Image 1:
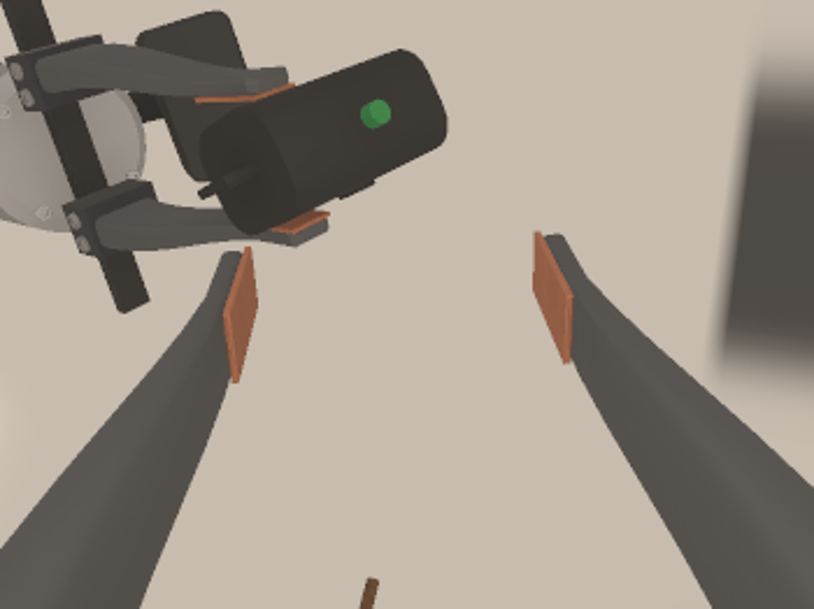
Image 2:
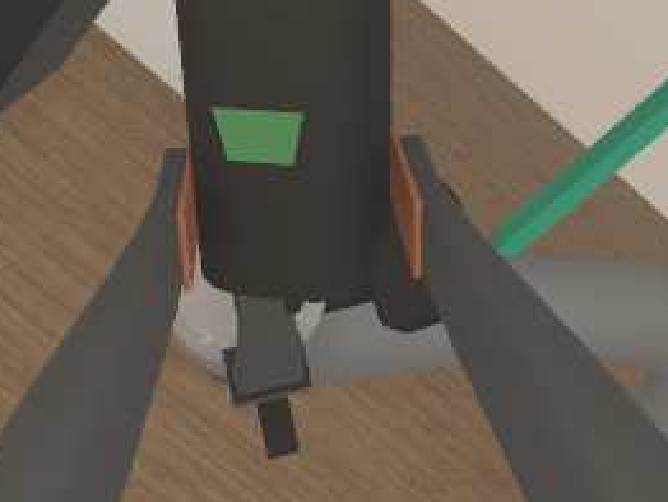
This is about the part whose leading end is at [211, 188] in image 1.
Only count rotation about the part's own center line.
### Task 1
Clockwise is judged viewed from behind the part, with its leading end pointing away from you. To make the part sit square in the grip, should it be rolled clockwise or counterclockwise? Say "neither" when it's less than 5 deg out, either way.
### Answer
counterclockwise
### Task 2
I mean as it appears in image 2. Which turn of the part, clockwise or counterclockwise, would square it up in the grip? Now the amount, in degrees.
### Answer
counterclockwise, 17.9 deg
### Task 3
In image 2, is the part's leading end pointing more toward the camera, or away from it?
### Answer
away
